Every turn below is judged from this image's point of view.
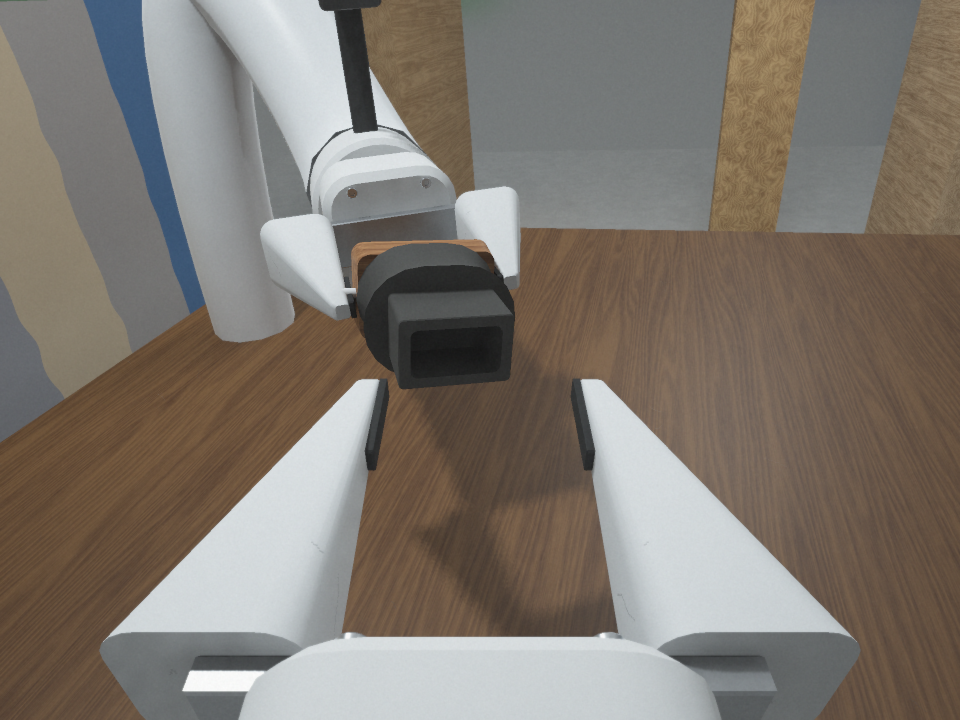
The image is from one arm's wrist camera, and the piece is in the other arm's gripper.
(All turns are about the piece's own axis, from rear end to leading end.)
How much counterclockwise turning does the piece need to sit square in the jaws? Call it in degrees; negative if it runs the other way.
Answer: 8
